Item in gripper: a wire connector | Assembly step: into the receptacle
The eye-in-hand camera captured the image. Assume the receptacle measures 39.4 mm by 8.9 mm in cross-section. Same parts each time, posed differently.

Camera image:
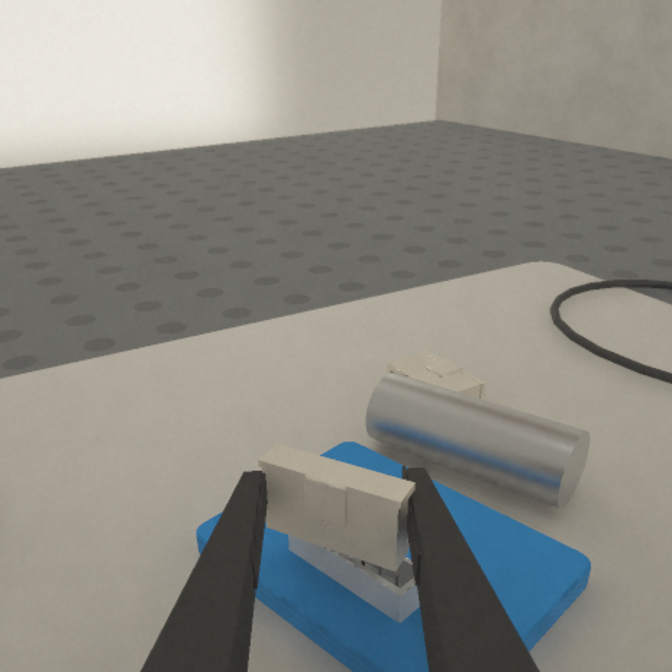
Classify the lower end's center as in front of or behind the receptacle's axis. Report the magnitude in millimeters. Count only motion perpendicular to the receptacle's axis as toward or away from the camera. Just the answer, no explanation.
2.6 mm in front
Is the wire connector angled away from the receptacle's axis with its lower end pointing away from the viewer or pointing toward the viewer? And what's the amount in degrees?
0°
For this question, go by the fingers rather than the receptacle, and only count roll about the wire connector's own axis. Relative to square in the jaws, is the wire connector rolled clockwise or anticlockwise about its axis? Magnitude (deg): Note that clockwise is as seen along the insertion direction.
29° clockwise
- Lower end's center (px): [335, 540]
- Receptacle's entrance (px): [355, 545]
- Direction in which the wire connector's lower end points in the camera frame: [0.02, 0.86, 0.50]

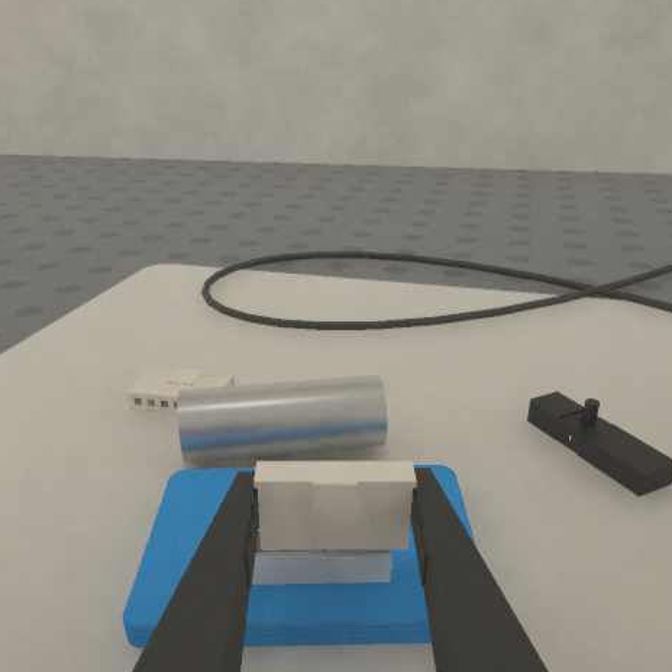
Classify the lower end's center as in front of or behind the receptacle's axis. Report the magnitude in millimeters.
3.5 mm in front
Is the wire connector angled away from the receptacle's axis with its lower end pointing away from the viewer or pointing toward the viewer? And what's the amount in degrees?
0°
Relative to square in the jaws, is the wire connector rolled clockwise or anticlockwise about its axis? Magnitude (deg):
0°
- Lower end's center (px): [334, 540]
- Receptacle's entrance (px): [313, 540]
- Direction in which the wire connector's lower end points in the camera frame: [-0.01, 0.86, 0.50]

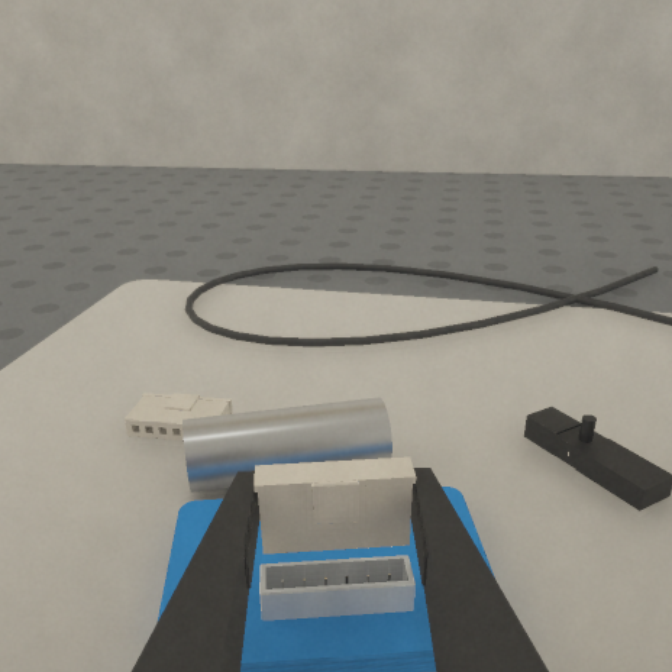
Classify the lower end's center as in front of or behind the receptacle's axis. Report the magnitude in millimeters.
0.0 mm
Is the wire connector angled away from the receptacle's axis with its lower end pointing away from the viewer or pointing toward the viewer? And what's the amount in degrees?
0°
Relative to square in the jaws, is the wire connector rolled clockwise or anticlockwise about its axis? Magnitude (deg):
4° anticlockwise
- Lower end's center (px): [335, 540]
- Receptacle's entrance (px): [336, 573]
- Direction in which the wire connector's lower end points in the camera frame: [0.02, 0.86, 0.51]

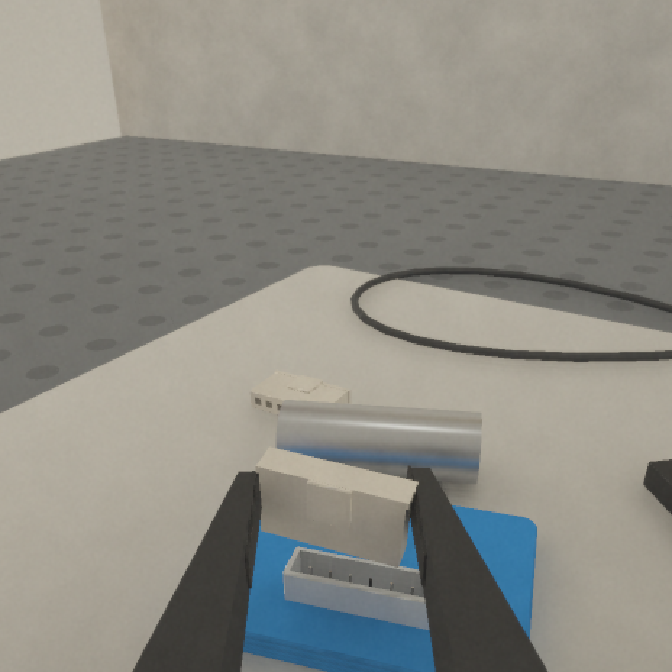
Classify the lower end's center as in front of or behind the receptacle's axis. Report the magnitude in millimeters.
0.7 mm in front
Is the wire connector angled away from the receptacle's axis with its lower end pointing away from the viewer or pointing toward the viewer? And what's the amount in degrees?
4° away
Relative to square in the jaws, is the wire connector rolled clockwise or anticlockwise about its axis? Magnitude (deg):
19° clockwise
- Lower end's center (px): [332, 539]
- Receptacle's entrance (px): [360, 573]
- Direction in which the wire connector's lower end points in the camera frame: [-0.03, 0.83, 0.56]

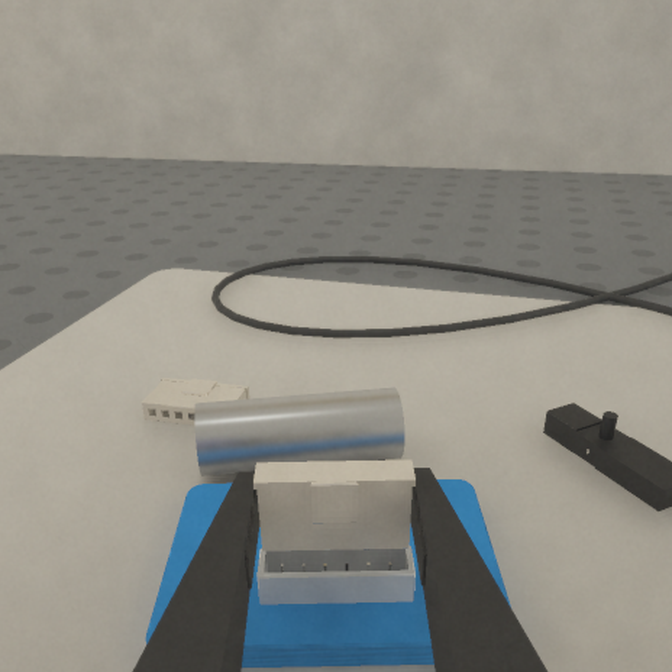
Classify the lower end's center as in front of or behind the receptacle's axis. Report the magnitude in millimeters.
0.0 mm
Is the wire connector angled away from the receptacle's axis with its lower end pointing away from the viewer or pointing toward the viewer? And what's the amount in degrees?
0°
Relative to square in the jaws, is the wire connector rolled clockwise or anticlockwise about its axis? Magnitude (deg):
0°
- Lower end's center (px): [335, 540]
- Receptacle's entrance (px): [335, 560]
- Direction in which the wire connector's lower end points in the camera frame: [0.02, 0.86, 0.50]

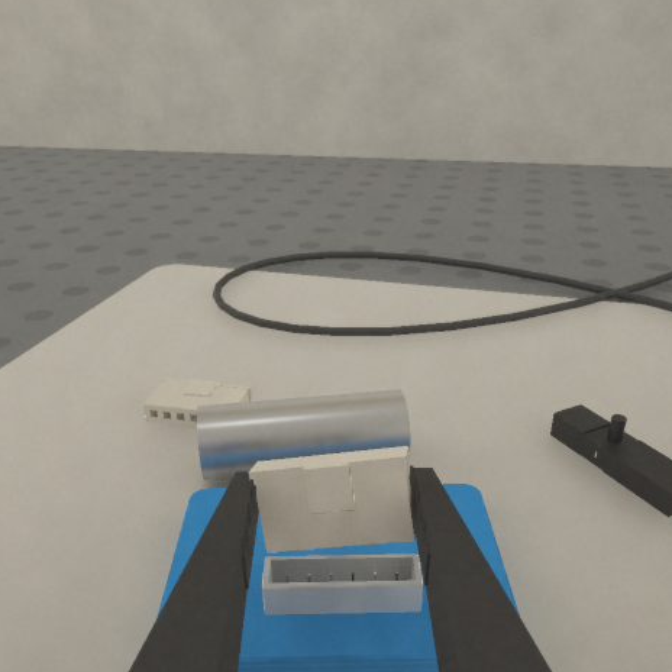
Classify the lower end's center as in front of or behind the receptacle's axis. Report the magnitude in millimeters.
0.2 mm behind
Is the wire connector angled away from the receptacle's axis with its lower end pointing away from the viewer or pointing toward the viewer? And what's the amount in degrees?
18° toward
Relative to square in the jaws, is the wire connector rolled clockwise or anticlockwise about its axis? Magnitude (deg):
9° clockwise
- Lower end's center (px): [341, 540]
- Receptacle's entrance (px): [342, 569]
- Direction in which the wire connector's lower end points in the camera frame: [0.15, 0.96, 0.22]

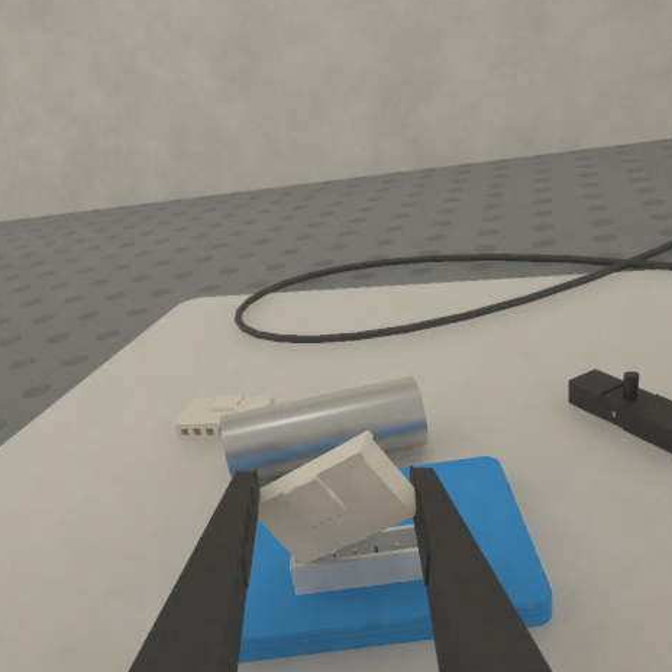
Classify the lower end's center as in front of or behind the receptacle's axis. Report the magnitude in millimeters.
7.3 mm in front
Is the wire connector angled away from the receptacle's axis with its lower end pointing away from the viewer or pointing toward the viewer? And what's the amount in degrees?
9° toward
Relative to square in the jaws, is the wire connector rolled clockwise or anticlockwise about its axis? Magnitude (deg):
20° clockwise
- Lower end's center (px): [359, 531]
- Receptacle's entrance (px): [364, 543]
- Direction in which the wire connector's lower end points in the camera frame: [0.63, 0.72, 0.29]

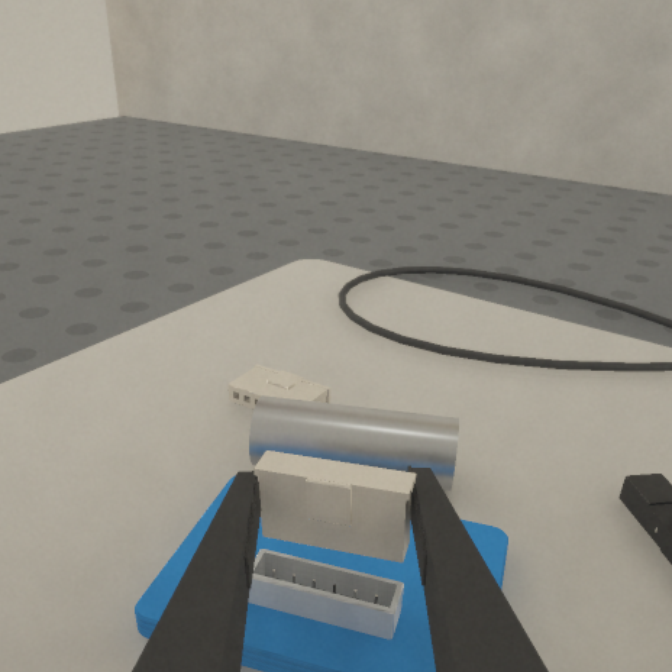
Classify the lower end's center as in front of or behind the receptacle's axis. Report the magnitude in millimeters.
2.4 mm behind
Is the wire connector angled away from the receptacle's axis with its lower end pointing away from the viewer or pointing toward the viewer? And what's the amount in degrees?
1° toward
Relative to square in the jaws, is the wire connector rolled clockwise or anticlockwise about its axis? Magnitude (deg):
17° clockwise
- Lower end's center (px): [335, 540]
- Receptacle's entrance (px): [324, 578]
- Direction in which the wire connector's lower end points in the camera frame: [0.02, 0.86, 0.50]
